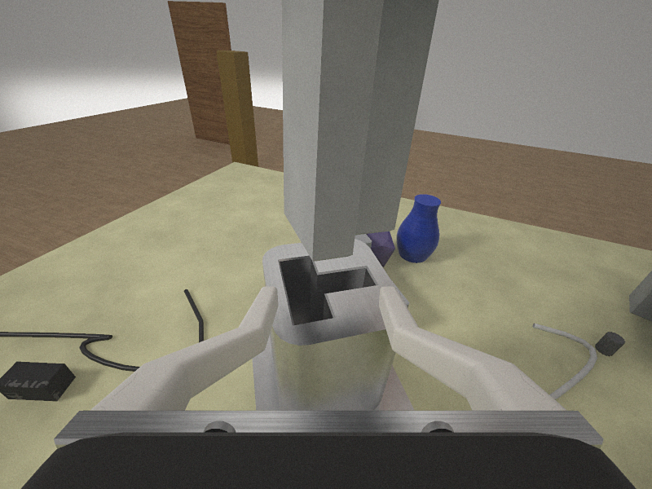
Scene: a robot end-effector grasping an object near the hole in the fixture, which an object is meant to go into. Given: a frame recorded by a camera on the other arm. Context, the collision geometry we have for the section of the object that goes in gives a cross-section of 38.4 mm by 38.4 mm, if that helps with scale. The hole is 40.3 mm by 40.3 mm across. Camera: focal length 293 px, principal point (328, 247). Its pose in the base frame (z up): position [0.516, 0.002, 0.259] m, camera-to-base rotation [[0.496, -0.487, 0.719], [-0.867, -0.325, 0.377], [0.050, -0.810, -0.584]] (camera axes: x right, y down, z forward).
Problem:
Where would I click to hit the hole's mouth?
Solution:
(330, 281)
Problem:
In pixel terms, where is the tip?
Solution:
(344, 231)
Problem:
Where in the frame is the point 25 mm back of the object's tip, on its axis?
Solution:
(350, 166)
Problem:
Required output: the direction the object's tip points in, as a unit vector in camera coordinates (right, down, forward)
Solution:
[-0.06, 0.87, 0.49]
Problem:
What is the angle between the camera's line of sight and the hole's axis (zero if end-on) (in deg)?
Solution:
48°
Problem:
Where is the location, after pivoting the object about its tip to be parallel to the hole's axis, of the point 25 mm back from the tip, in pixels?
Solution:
(350, 168)
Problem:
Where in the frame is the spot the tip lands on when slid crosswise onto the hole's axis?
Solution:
(334, 225)
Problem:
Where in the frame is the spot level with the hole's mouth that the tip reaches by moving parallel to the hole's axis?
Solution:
(338, 287)
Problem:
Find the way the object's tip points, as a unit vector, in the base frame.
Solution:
[-0.11, -0.04, -0.99]
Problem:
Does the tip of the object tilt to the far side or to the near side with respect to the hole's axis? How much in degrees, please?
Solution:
Near side, 7°
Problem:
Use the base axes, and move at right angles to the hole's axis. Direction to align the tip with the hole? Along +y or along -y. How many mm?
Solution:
+y, 5 mm
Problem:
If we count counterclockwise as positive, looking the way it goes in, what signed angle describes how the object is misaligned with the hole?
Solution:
5°
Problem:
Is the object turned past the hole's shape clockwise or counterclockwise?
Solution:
counterclockwise
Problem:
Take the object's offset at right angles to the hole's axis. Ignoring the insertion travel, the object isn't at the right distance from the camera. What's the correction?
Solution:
Move it farther from the camera.
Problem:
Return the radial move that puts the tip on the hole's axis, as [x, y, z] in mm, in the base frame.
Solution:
[1.2, 5.2, 0.0]
